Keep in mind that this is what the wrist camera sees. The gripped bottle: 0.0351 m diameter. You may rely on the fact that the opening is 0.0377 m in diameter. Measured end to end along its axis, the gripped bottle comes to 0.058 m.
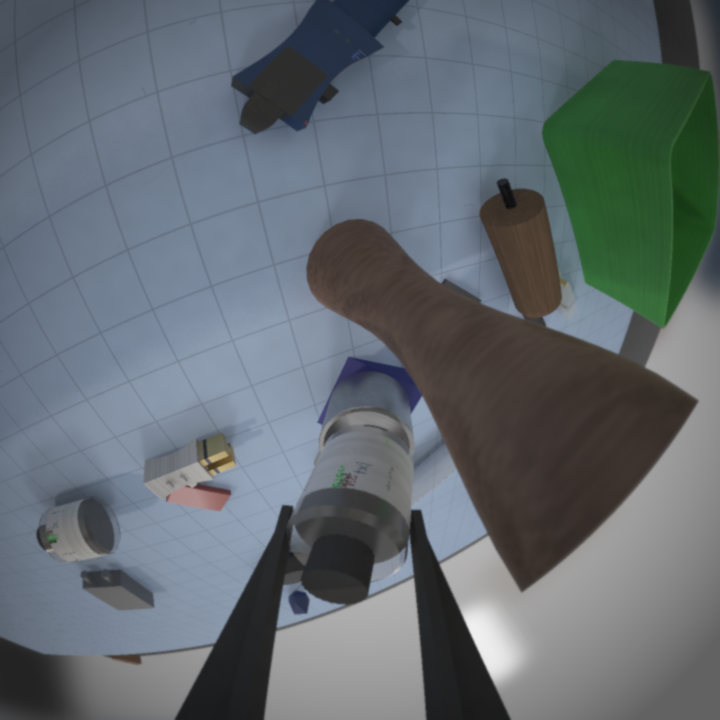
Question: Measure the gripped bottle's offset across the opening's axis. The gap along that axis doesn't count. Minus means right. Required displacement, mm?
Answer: 0.9 mm
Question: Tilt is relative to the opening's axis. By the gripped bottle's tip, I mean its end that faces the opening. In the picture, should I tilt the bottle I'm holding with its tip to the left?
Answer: Yes
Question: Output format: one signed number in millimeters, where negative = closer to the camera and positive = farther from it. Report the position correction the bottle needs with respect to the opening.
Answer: 6.0
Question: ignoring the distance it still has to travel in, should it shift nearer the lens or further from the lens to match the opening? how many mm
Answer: further from the lens, 6.0 mm
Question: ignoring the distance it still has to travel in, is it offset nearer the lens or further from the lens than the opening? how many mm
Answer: nearer the lens, 6.0 mm
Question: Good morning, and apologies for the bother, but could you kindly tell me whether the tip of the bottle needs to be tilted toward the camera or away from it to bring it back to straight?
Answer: Toward
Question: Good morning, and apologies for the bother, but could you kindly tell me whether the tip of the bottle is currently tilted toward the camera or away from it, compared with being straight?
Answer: Away
